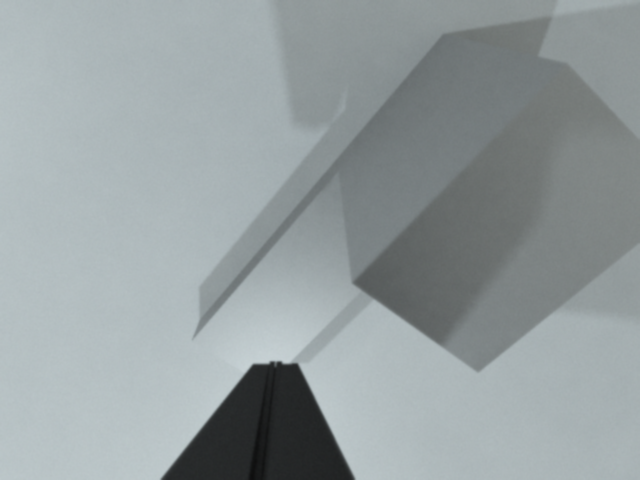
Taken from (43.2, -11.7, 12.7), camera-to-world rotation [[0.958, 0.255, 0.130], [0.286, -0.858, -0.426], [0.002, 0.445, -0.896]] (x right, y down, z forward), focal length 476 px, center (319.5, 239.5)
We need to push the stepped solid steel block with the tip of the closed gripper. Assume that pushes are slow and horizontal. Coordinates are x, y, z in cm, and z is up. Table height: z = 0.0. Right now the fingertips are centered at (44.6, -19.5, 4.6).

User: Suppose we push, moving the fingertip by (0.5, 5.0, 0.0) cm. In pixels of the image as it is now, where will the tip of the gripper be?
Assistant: (375, 198)

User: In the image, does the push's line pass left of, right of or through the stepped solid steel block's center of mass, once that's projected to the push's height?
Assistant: Left of it

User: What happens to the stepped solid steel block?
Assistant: It slides, and turns clockwise by about 20° (seen from above).

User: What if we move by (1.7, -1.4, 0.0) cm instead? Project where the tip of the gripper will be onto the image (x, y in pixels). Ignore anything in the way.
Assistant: (332, 448)

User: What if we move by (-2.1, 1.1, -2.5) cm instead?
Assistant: (216, 270)
